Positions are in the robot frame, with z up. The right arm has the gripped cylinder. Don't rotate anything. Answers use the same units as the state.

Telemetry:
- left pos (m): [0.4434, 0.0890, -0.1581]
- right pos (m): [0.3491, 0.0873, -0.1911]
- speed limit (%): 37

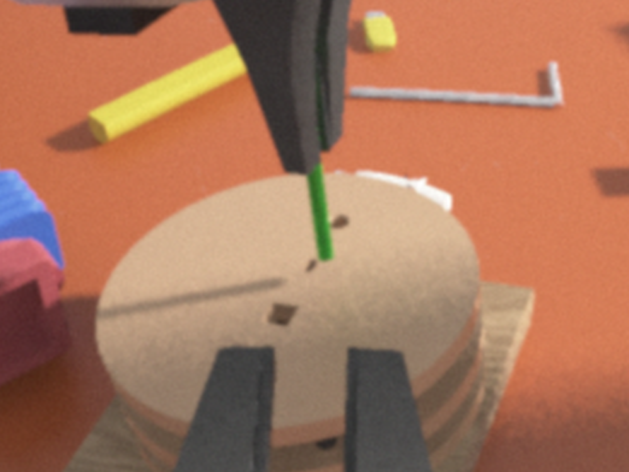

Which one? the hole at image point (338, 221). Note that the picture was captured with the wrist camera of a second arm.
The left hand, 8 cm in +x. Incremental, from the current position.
[0.0800, 0.0000, 0.0000]
